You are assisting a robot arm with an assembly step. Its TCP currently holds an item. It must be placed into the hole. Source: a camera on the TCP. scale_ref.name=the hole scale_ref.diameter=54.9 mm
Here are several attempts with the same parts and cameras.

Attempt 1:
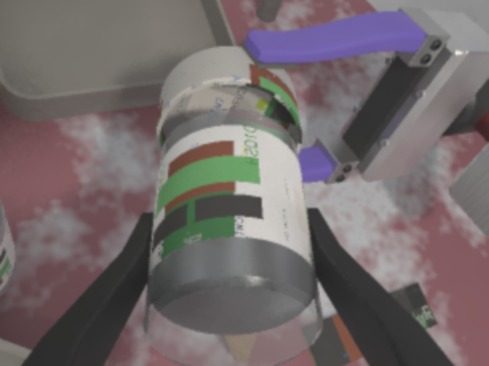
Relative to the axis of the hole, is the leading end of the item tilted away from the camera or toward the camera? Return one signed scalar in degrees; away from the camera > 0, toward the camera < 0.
0
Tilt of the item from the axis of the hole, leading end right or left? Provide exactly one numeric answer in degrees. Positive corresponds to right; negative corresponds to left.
0
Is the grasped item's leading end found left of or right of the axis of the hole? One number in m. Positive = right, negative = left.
-0.0002
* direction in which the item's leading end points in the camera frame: [-0.04, -0.71, 0.70]

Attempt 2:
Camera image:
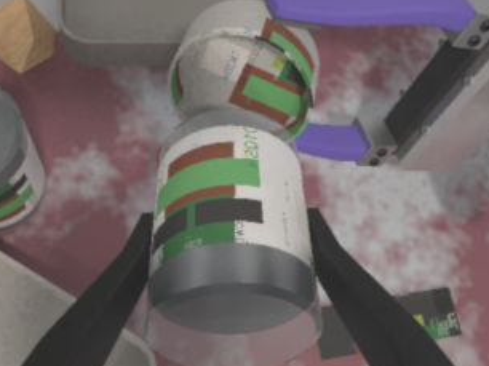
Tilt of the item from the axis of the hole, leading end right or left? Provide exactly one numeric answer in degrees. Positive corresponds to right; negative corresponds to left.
-13
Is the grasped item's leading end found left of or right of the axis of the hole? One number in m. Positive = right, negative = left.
0.0036
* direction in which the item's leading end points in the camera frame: [-0.04, -0.74, 0.67]

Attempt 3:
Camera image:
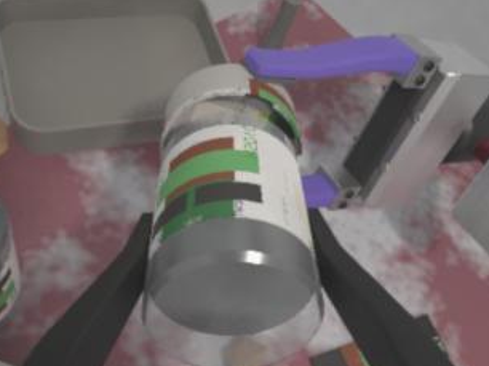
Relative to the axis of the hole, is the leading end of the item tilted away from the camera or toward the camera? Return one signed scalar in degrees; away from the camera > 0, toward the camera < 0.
0
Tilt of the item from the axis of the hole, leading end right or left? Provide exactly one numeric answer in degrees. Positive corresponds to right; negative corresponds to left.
0
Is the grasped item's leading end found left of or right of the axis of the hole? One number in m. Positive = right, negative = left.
-0.0007
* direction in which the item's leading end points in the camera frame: [-0.04, -0.62, 0.78]
